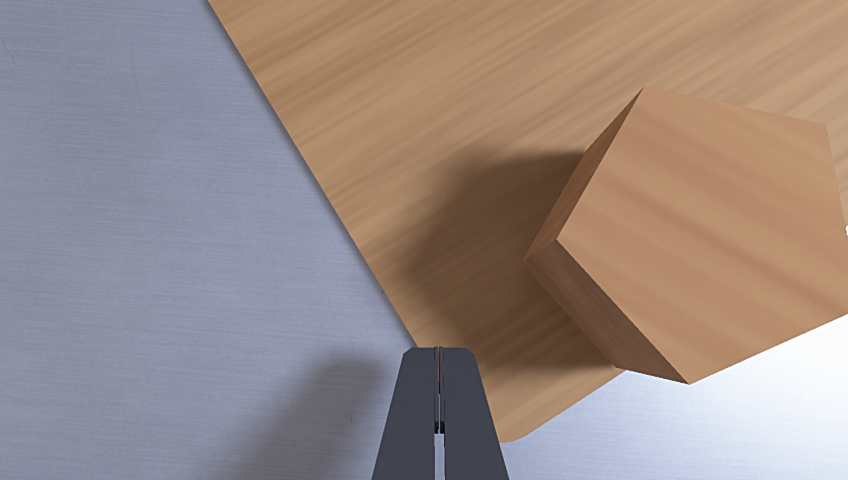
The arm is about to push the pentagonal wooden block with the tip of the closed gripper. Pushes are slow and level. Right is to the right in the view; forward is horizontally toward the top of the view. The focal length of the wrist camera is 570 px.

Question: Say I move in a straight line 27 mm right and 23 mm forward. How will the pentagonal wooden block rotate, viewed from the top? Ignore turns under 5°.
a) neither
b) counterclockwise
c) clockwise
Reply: c

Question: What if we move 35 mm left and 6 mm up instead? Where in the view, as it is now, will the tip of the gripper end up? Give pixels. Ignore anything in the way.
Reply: (253, 355)

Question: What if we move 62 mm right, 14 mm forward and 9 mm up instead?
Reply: (771, 281)

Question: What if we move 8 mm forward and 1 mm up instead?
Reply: (438, 315)
